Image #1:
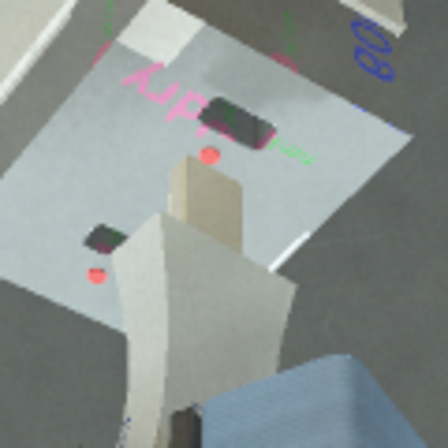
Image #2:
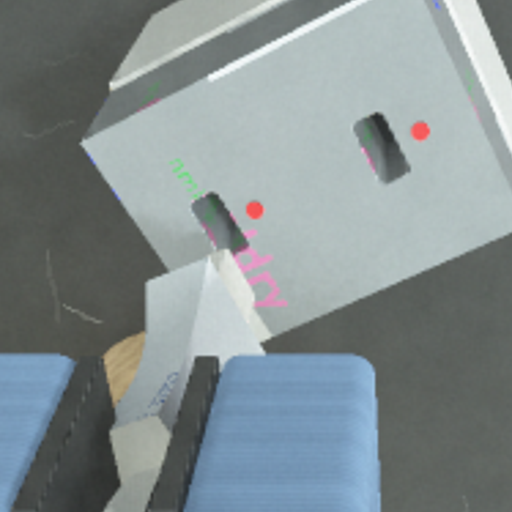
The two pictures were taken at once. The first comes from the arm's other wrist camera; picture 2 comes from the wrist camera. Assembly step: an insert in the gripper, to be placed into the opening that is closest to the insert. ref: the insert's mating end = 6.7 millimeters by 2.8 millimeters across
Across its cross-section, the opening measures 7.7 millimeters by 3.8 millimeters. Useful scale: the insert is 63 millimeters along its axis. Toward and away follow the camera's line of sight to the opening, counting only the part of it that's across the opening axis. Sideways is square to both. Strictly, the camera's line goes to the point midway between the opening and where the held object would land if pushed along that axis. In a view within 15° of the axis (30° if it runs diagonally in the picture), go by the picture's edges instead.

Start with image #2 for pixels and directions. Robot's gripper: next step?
Roll the insert 3° counterclockwise, as seen from its rear end. Move the insert 3 mm left and 1 mm towards the camera. Then slide it straight in.
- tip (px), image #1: [206, 176]
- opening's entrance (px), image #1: [237, 124]
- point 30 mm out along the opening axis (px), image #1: [238, 361]
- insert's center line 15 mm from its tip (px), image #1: [204, 295]
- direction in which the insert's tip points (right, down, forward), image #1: [0.00, -0.67, 0.74]
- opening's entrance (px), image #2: [219, 226]
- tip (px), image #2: [230, 276]
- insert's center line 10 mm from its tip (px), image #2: [217, 321]
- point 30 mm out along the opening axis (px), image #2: [173, 363]
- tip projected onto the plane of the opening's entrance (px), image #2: [240, 242]
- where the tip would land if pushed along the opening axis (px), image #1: [207, 119]
